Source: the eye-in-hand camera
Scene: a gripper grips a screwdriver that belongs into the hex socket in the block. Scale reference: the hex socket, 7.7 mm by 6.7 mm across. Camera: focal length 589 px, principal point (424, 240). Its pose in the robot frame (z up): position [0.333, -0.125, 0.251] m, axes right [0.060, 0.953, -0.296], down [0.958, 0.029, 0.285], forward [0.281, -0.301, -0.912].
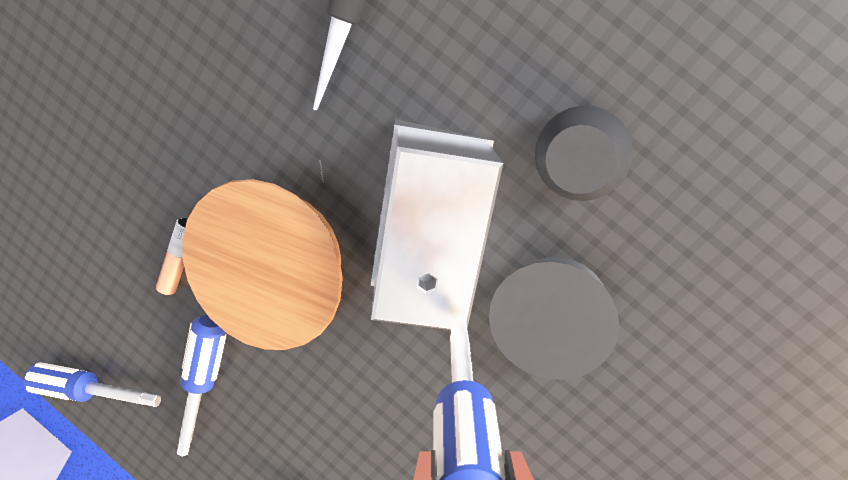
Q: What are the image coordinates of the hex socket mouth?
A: (427, 283)

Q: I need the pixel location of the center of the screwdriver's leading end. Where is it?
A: (458, 325)

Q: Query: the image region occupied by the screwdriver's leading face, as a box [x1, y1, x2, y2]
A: [451, 318, 465, 331]

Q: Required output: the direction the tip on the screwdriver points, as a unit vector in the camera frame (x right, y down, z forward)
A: [0.02, -0.34, 0.94]

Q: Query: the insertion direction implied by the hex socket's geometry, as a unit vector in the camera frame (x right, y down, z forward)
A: [-0.04, -0.35, 0.93]

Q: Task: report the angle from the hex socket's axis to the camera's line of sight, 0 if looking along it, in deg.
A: 25°

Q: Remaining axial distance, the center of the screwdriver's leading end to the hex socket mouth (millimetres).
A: 5.9 mm

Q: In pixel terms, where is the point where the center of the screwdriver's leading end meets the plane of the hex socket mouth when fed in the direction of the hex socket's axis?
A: (457, 317)

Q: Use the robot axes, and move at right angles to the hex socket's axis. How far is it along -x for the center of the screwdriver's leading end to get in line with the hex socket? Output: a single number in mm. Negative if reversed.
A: 16.3

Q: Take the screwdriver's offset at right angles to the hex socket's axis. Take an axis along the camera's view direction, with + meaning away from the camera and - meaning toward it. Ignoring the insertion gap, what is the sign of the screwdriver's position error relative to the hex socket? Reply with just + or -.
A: +

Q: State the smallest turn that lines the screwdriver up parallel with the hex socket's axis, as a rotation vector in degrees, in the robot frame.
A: [-3, 1, 0]

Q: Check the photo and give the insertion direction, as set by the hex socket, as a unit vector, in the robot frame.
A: [-0.08, -0.33, -0.94]

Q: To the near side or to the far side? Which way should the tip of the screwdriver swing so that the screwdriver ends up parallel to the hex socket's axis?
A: near side

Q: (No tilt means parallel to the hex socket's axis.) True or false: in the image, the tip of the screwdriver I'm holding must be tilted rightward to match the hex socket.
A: False

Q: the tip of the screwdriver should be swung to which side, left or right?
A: left

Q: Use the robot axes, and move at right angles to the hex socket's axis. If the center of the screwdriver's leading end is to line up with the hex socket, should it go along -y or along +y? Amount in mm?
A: -y, 10.0 mm
